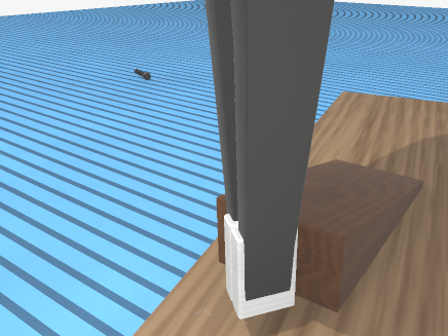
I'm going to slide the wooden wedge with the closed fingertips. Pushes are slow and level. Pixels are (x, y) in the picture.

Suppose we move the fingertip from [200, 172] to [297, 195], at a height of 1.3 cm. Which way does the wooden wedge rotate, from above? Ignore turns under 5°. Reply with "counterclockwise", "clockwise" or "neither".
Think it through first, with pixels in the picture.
In the picture, it goes mostly right.
The center of mass is at [324, 213]. Projected to the push's height, it's at [324, 202].
The push's line passes through the center of mass.
Pushing right, through the center of mass, slides it with almost no turn.
Answer: neither
